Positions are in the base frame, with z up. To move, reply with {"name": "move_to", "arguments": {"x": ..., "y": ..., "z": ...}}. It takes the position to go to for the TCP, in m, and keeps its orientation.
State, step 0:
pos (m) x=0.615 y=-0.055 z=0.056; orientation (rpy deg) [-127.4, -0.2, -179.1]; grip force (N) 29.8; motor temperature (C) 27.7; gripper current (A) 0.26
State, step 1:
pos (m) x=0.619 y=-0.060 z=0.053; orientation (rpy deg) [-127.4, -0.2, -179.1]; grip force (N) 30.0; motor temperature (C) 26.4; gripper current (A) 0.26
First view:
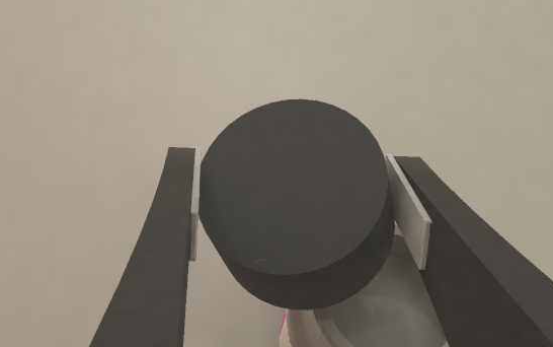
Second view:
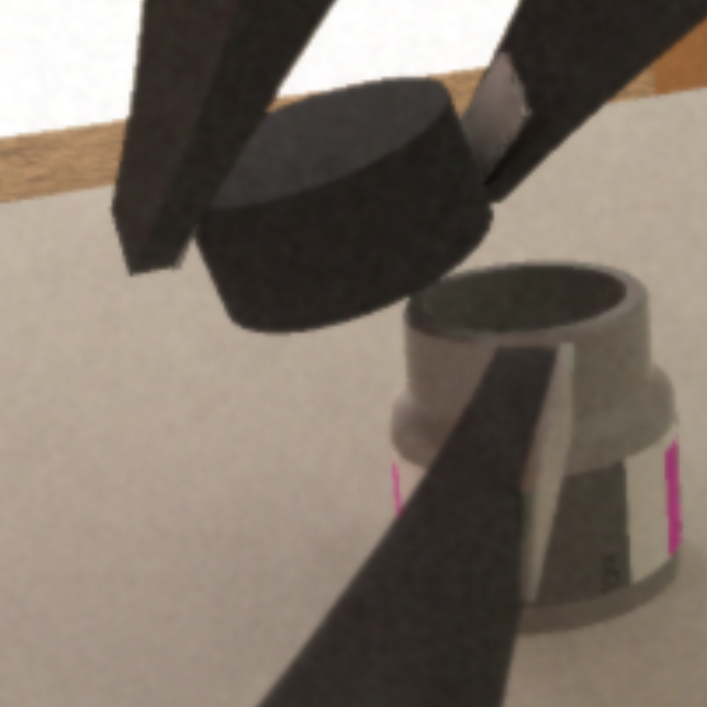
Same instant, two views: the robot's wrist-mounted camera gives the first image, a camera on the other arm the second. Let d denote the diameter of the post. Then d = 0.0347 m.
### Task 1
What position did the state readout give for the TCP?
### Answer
x=0.619 y=-0.060 z=0.053

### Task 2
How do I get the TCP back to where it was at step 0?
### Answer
{"name": "move_to", "arguments": {"x": 0.615, "y": -0.055, "z": 0.056}}

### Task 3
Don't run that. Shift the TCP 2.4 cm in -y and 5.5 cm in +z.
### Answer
{"name": "move_to", "arguments": {"x": 0.619, "y": -0.084, "z": 0.108}}

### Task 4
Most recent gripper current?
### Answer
0.26 A
